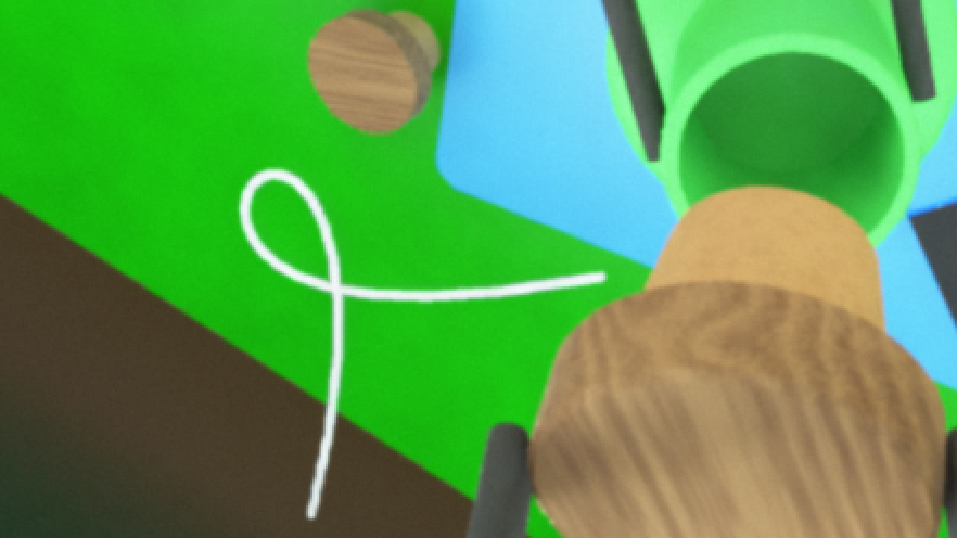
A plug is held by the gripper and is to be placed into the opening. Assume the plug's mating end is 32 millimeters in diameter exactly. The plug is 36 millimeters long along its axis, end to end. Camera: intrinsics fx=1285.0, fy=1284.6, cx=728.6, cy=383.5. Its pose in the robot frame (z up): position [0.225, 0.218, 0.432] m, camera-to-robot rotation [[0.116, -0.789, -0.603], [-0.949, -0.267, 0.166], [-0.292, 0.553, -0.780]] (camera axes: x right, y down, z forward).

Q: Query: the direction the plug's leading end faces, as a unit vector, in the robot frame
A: [0.25, 0.17, -0.95]

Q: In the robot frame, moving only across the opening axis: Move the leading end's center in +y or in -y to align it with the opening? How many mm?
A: 3 mm -y

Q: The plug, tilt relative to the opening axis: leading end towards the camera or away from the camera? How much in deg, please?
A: 19° towards

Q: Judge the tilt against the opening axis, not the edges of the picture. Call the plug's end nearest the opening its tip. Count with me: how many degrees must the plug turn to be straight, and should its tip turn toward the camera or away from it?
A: 19 degrees, away from the camera.

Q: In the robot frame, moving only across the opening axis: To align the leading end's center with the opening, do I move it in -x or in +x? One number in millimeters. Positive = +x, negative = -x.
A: 3

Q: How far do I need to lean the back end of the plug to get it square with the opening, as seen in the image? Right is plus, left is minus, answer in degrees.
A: 9°

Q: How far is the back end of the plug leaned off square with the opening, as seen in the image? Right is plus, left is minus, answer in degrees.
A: -9°

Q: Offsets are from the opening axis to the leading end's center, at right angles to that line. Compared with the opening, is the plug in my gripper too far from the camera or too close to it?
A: It's too far from the camera.

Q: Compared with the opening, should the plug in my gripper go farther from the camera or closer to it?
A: It should go closer to the camera.

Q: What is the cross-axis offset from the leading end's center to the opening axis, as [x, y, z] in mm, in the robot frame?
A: [2.8, -2.6, -1.0]
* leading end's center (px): (772, 267)
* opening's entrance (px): (791, 163)
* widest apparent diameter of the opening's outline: 228 px
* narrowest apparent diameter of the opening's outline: 212 px
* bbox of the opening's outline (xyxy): [678, 51, 905, 264]
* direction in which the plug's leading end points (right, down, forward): [0.14, -0.77, 0.62]
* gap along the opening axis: 28 mm
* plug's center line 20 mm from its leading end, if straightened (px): (775, 348)
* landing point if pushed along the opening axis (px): (768, 179)
